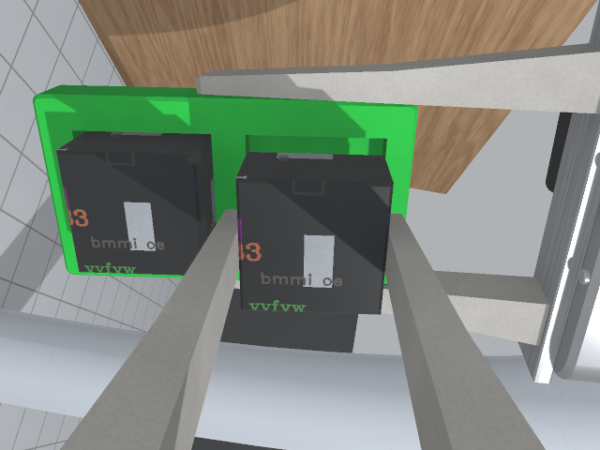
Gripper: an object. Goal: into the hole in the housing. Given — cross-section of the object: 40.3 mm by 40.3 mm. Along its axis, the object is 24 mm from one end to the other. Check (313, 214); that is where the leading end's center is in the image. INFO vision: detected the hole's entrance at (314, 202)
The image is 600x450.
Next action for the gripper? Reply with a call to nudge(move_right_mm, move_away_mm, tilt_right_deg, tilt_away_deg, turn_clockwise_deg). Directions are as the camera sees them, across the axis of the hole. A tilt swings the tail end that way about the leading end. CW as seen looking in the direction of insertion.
nudge(0.0, -0.9, 0, 0, 0)
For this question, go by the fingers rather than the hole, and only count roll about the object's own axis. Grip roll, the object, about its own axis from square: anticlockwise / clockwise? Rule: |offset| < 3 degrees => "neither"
neither
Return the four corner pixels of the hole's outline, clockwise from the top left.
(245, 135), (387, 138), (376, 263), (249, 259)
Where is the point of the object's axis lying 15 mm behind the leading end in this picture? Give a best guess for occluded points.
(312, 236)
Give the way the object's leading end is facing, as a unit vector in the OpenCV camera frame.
[0.04, -0.43, 0.90]
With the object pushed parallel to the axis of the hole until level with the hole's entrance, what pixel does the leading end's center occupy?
(314, 204)
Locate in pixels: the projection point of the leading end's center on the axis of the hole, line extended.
(313, 212)
